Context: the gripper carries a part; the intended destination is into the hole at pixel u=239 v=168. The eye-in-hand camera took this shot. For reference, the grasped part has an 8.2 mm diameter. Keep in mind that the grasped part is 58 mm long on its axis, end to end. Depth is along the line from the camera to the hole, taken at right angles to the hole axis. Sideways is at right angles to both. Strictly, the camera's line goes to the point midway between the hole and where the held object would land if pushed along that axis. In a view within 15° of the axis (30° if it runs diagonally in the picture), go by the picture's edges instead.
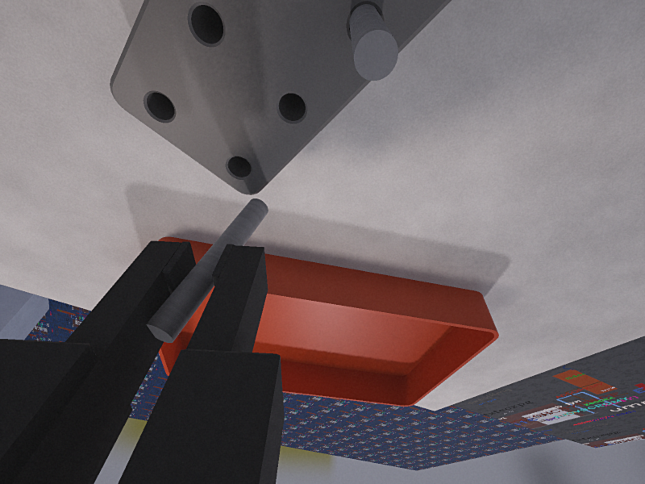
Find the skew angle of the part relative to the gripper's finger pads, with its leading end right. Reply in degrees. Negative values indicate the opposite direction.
+15.7
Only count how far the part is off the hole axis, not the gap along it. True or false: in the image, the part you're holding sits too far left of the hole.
False
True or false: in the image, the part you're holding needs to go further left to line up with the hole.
True
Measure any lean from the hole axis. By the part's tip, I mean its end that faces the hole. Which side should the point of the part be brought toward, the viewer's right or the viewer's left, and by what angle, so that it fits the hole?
The viewer's left, 14.0°
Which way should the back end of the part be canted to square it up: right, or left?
It should be canted right.
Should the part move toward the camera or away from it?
toward
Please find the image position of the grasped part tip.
[258, 207]
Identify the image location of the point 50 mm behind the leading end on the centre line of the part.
[177, 310]
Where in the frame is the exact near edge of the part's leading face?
[261, 200]
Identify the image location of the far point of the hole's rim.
[236, 177]
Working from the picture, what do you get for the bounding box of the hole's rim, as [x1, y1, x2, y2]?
[227, 157, 250, 178]
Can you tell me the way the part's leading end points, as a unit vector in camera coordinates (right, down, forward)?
[0.30, -0.67, 0.68]
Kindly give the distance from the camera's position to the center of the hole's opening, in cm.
12.0 cm
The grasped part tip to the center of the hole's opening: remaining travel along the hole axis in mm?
4 mm
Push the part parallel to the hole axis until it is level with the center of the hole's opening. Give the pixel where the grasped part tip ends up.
[260, 200]
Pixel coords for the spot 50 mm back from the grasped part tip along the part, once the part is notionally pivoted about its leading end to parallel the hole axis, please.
[224, 317]
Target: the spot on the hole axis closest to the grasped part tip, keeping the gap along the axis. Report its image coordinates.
[236, 174]
